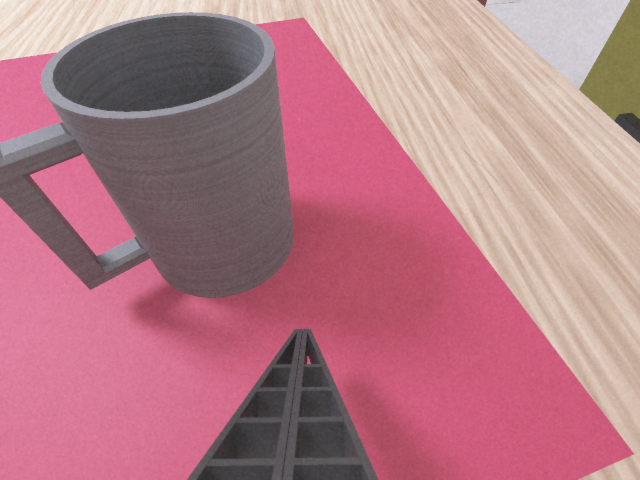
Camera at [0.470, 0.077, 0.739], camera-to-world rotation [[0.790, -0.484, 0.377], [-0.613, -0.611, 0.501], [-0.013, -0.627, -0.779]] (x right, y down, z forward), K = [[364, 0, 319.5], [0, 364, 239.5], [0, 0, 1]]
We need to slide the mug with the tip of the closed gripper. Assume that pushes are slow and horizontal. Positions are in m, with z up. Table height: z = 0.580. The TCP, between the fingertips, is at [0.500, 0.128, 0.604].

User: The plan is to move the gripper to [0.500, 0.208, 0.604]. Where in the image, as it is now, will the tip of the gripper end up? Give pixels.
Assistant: [209, 220]

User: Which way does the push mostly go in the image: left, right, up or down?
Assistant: up

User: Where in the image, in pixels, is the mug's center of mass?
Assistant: [193, 184]

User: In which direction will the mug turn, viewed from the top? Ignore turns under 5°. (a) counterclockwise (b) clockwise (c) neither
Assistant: c

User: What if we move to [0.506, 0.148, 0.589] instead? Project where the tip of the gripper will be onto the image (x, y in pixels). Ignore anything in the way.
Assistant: [290, 314]

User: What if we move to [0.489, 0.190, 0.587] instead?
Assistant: [215, 274]

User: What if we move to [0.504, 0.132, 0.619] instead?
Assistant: [303, 308]
